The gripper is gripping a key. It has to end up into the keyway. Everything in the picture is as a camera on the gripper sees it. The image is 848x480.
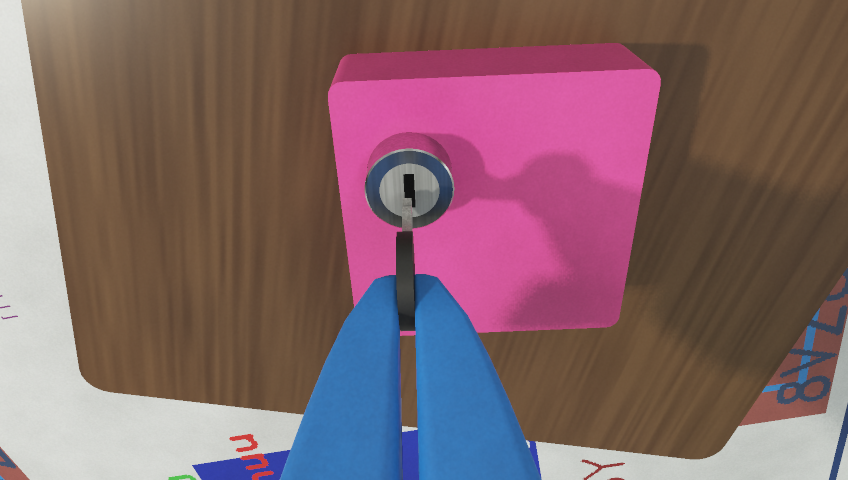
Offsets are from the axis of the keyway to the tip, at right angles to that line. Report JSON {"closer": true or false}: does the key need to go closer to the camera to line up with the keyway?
{"closer": true}
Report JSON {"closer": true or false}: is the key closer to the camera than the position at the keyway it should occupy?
{"closer": false}
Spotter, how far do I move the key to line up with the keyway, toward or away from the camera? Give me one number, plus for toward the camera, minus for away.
+2.3 mm
